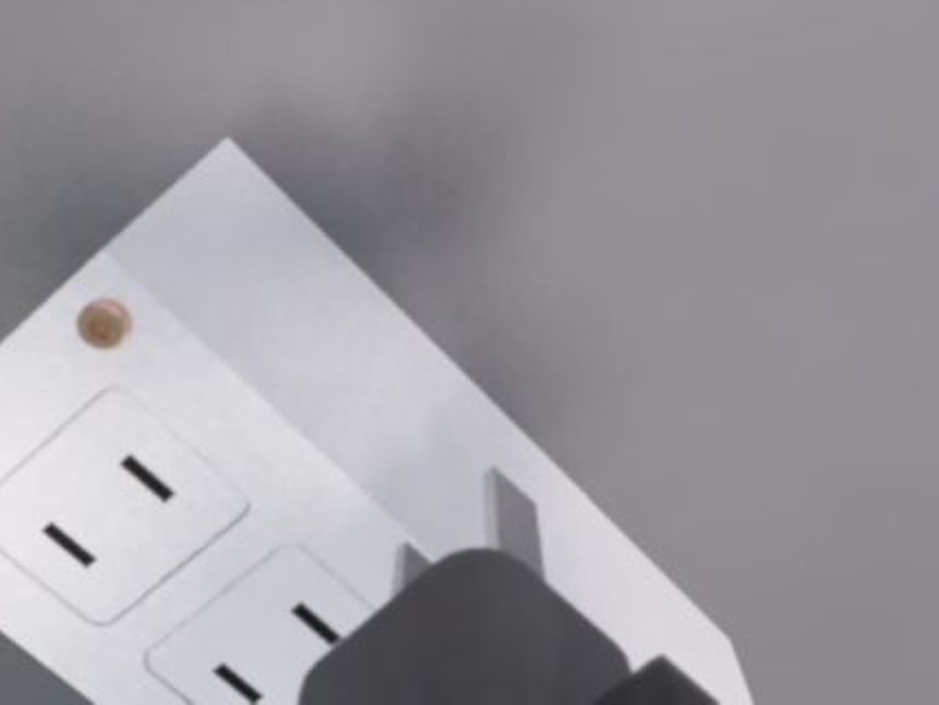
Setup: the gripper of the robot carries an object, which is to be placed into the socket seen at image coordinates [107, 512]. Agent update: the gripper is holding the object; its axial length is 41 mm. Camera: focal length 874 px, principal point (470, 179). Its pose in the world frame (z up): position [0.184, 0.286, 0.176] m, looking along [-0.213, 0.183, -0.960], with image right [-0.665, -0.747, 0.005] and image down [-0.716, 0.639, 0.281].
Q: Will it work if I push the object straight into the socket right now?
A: Not yet. Turn the object 3° clockwise, as seen from its back end. Move the object 36 mm left and 14 mm farther from the camera. Then guide it straight in.
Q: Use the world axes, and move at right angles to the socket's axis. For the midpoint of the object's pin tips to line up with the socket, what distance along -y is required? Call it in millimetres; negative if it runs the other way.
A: -30
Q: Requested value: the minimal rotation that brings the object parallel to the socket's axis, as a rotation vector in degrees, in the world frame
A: [0, 0, 0]
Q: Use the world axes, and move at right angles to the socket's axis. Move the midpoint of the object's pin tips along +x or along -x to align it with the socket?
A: +x
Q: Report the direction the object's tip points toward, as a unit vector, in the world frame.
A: [0.00, 0.00, -1.00]
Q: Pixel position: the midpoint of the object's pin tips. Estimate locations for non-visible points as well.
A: (465, 523)
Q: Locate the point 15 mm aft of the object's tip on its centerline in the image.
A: (465, 637)
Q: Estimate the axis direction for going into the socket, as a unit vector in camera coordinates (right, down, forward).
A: [-0.01, -0.28, 0.96]
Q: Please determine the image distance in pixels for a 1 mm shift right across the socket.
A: 9.4
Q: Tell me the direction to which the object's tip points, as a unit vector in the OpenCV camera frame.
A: [0.00, -0.28, 0.96]
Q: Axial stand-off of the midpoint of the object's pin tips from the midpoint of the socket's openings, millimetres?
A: 4 mm
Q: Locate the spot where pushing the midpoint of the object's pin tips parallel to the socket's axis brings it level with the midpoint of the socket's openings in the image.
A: (465, 497)
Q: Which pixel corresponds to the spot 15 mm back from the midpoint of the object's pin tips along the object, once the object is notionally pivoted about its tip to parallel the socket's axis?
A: (465, 637)
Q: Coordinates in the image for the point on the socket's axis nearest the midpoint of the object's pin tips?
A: (91, 539)
